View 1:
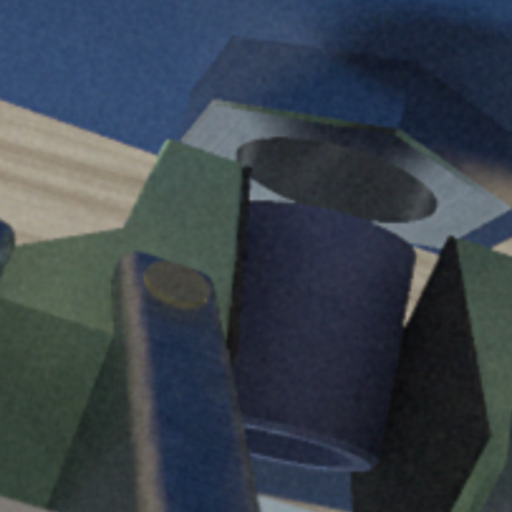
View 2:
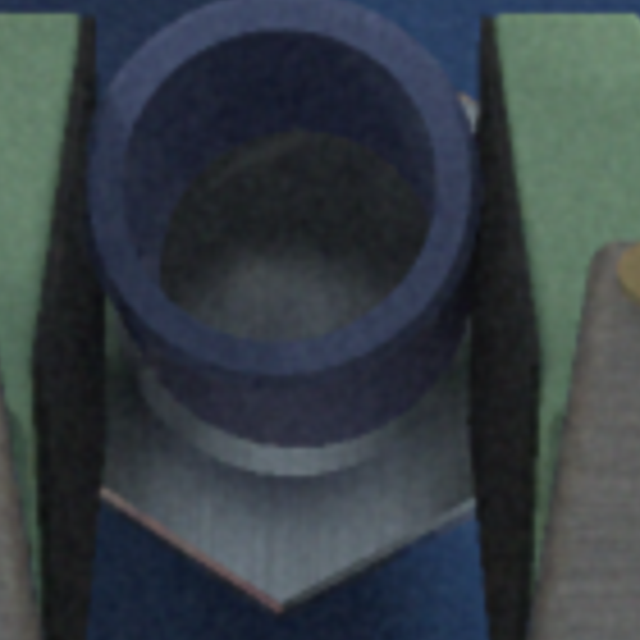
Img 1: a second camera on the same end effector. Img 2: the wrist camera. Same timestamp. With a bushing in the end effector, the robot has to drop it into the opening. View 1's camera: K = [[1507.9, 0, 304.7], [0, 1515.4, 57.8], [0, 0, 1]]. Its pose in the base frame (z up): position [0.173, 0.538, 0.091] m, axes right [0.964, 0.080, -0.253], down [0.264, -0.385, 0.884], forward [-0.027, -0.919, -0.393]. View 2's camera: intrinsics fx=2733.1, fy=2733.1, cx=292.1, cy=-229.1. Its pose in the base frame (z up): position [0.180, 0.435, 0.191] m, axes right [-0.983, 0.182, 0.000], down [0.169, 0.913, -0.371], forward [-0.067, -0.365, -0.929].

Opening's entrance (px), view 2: (292,291)
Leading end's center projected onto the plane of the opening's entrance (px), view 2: (298,287)
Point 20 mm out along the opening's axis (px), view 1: (278,396)

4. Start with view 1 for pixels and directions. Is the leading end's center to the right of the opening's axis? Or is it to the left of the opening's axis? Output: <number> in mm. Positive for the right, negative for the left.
0
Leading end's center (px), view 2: (298,267)
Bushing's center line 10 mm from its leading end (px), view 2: (288,224)
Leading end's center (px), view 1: (317,237)
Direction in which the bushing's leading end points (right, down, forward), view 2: [0.05, 0.37, 0.93]
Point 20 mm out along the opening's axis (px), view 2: (293,207)
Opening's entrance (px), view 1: (335,182)

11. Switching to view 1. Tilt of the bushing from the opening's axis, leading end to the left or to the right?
Left
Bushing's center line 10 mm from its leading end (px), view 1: (293,346)
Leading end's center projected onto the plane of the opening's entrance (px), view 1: (332,181)
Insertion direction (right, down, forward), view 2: [0.00, 0.37, 0.93]
